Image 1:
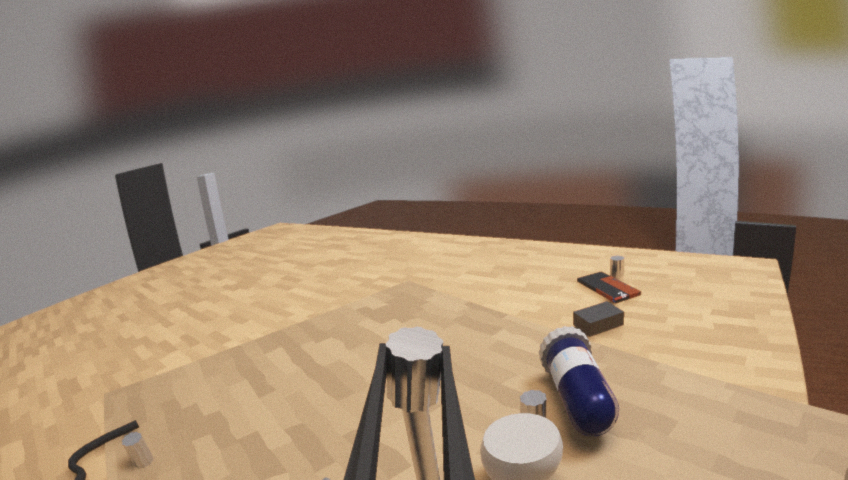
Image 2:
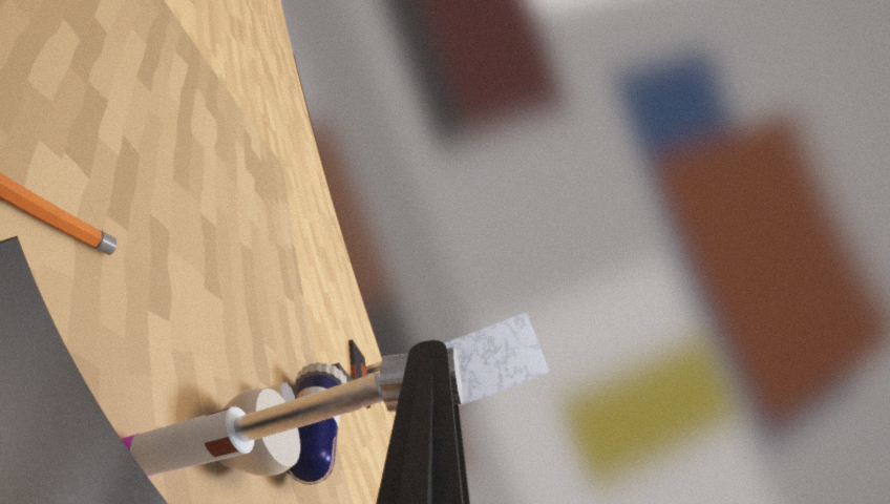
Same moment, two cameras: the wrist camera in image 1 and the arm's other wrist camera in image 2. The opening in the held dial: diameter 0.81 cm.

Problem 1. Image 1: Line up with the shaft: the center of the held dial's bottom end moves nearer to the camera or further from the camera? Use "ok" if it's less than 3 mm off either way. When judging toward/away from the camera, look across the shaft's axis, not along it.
ok
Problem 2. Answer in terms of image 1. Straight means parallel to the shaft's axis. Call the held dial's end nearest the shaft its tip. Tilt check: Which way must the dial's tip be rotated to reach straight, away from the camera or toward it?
The tip must be rotated 9° toward the camera.
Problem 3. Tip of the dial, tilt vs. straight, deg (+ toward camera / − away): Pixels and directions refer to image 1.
-9°
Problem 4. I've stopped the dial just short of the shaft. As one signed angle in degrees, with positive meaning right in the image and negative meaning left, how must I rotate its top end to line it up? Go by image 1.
-9°
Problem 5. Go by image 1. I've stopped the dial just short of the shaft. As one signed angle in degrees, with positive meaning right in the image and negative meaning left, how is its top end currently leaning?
9°
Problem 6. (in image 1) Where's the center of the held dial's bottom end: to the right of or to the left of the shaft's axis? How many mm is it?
0.0 mm
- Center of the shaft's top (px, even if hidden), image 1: x=413, y=399
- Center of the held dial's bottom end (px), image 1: x=412, y=394
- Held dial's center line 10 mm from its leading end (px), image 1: x=413, y=368
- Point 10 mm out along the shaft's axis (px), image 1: x=408, y=371
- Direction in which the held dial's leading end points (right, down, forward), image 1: [-0.04, 0.92, 0.39]
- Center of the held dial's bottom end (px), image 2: x=387, y=384
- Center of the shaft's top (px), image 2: x=380, y=386
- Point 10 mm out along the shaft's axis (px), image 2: x=415, y=374
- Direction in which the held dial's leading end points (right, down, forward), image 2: [-0.99, 0.15, 0.07]
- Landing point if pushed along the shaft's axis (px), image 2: x=380, y=386
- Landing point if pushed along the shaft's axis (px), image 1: x=413, y=399
